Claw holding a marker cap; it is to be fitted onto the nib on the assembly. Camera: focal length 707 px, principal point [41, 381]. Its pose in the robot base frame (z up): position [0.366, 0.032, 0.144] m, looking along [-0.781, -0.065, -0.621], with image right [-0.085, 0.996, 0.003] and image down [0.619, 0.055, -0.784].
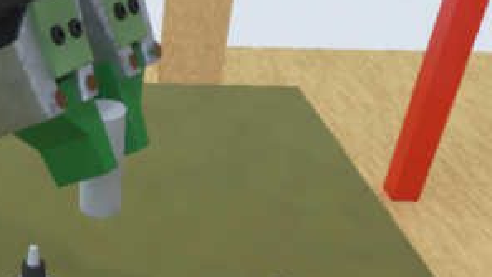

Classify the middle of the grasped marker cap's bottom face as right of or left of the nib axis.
Right

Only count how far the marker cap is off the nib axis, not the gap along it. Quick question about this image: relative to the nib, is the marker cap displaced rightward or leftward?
It's displaced rightward.

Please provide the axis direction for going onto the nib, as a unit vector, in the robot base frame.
[0.00, 0.00, -1.00]

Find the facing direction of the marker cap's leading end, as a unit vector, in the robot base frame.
[-0.16, 0.03, -0.99]

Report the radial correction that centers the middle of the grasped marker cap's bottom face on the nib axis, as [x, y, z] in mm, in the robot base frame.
[22.9, -17.7, 0.0]

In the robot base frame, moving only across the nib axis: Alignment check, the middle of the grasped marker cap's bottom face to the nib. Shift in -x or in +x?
+x

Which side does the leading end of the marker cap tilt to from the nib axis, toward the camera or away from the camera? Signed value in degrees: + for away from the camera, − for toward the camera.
9

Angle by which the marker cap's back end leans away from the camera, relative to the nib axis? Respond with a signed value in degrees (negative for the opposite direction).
-9

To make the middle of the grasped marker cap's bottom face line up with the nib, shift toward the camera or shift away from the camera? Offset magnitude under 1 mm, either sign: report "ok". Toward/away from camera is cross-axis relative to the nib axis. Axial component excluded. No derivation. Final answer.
Toward
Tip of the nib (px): [33, 247]
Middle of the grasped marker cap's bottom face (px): [100, 206]
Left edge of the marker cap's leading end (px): [79, 206]
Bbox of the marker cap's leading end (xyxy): [79, 195, 120, 218]
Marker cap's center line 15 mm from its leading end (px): [101, 160]
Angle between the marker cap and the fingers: 30 deg
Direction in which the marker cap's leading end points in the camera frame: [0.04, 0.68, 0.73]
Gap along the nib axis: 2.2 mm
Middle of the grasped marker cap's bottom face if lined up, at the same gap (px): [33, 240]
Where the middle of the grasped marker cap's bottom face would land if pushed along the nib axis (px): [99, 213]
